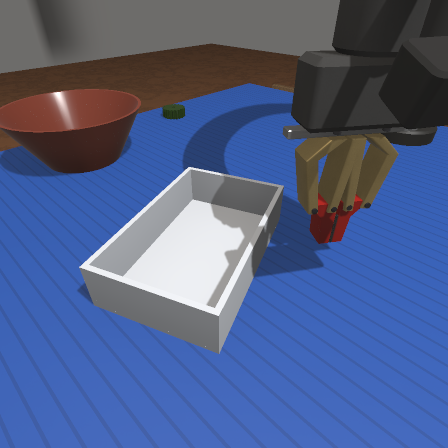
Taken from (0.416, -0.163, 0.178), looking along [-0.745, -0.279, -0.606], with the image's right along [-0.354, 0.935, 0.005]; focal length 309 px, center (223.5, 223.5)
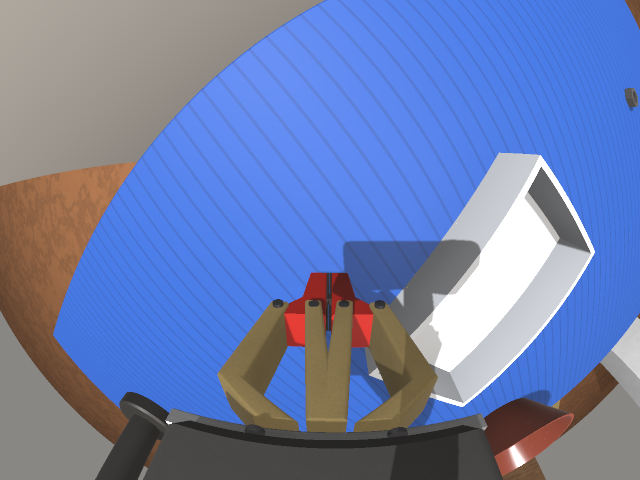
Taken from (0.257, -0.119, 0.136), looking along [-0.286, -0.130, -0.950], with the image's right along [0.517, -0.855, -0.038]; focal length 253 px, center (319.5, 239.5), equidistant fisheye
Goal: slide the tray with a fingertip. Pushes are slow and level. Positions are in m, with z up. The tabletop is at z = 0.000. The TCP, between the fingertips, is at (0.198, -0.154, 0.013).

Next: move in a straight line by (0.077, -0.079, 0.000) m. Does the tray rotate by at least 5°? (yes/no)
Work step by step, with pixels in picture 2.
The push goes from (329, 287) to (503, 247).
In picture 2, it goes mostly right.
The center of mass is at (487, 293).
The push's line passes above the center of mass.
Pushing right, above the center of mass, turns it clockwise.
Answer: yes

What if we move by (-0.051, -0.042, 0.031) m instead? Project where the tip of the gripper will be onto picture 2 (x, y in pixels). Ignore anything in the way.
(342, 405)

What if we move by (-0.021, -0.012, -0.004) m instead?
(327, 318)
